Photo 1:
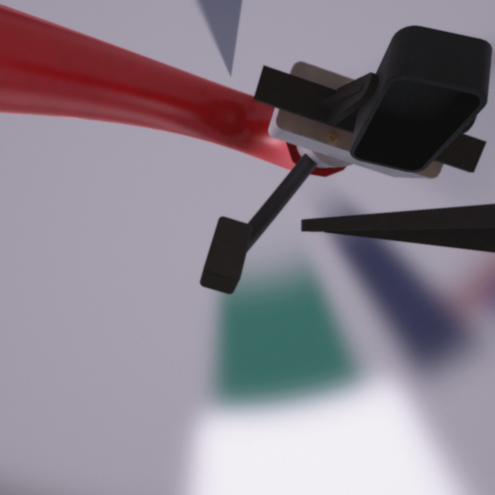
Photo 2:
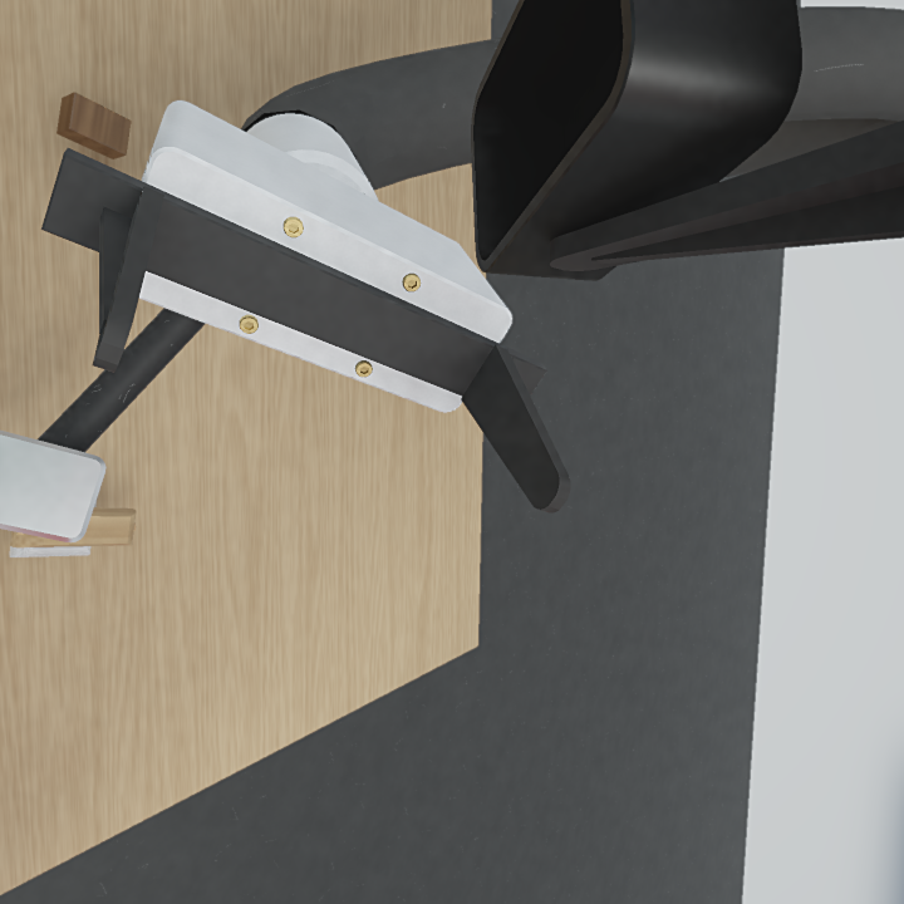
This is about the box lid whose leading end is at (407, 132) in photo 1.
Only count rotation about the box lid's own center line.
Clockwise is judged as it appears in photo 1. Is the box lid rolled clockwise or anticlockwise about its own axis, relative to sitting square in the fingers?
Anticlockwise

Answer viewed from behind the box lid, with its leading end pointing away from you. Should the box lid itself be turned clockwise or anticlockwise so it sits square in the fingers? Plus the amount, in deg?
Anticlockwise, 8°

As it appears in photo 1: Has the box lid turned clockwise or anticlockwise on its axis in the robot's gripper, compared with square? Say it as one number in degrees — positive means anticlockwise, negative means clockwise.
8

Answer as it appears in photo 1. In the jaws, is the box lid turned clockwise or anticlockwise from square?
Anticlockwise

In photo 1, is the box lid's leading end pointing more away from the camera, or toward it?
Toward
